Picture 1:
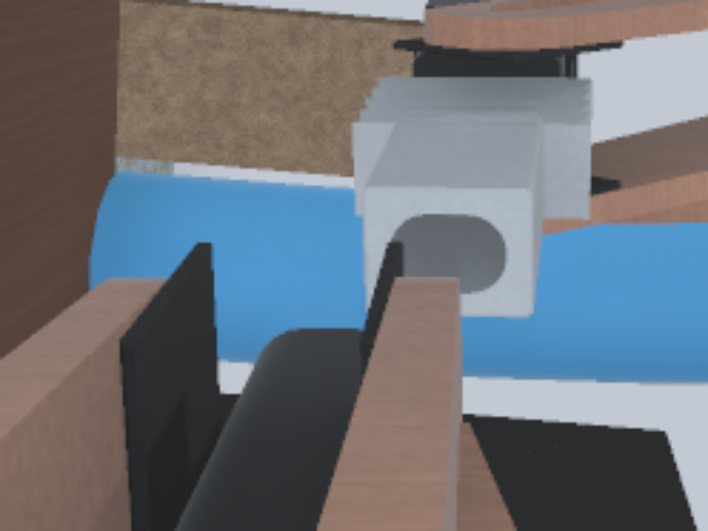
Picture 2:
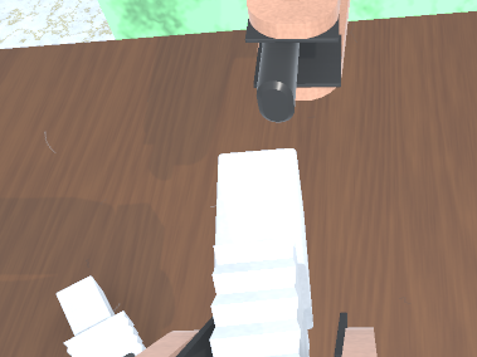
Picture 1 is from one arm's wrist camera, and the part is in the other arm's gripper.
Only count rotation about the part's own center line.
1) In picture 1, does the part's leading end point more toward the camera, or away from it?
toward
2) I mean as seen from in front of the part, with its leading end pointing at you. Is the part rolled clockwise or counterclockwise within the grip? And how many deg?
0°
